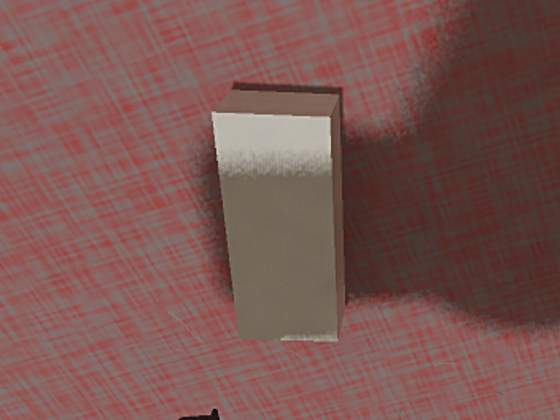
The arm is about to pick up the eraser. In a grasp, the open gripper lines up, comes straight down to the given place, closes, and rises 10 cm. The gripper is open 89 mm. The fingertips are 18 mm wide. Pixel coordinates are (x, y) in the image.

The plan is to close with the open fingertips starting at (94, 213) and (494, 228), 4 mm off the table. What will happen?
It's held firmly, and lifts cleanly.
